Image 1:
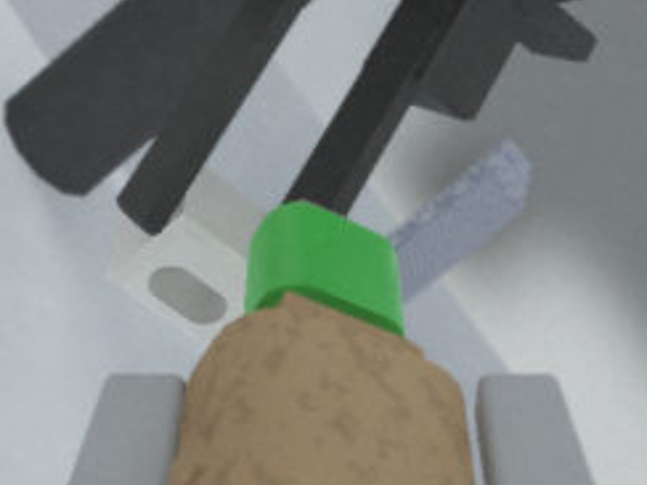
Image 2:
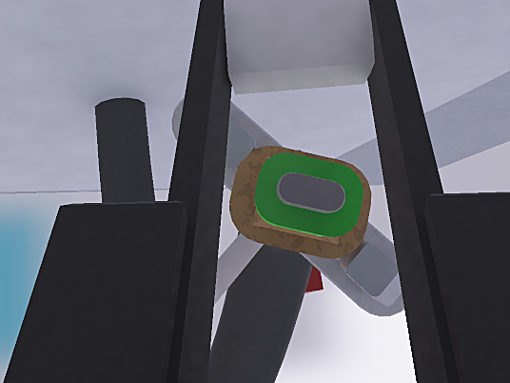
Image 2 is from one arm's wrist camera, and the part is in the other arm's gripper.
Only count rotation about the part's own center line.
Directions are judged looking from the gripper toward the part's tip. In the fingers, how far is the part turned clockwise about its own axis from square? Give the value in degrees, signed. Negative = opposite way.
29
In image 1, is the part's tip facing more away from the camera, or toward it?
away
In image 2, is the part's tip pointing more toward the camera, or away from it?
toward
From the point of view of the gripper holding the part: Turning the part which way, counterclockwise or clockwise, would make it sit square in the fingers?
counterclockwise
